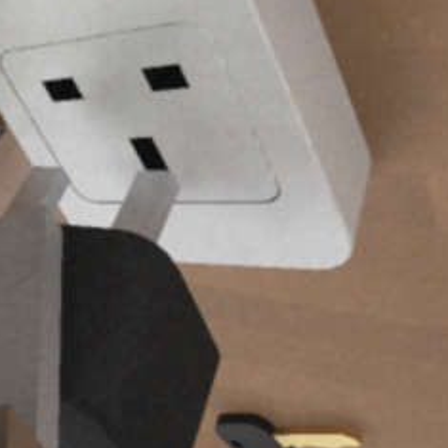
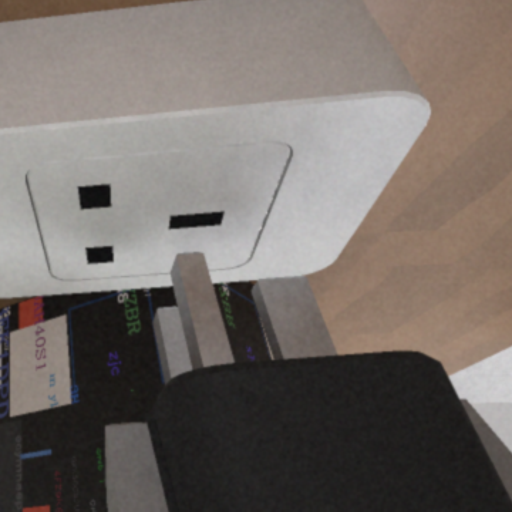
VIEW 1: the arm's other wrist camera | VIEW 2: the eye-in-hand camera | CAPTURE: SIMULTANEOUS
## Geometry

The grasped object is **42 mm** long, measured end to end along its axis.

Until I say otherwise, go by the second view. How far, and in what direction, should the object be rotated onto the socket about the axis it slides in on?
5 degrees counterclockwise

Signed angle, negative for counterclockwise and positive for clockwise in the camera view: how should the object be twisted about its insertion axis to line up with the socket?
-5°

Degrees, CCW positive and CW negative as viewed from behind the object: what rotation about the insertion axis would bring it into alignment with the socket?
5°

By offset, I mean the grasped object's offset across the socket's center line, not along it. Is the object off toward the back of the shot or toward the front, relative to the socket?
Toward the back

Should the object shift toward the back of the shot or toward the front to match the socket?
Toward the front

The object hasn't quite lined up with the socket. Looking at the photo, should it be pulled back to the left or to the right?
It should be pulled back to the left.

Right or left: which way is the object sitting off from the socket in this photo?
right

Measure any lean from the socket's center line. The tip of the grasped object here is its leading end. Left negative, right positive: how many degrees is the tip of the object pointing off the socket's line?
-2°
